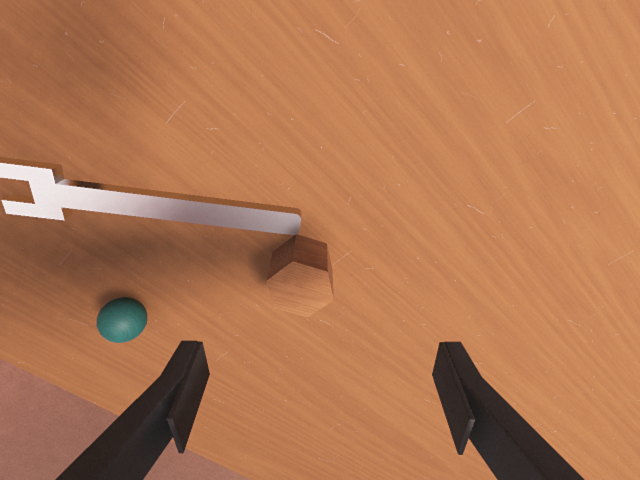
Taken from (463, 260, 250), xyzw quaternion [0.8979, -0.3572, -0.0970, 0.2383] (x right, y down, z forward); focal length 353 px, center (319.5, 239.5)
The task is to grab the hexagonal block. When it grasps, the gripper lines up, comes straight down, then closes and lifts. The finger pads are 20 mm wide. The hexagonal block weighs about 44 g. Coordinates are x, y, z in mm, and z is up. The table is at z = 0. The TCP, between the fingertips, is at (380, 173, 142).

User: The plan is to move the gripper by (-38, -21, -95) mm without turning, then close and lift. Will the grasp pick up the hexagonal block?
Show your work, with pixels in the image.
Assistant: Open fingertips: (234, 294) and (371, 295)
Their height above the table: 47 mm
Way in: clear.
Between the pads: nothing. They close 7 mm short of it.
Answer: No.
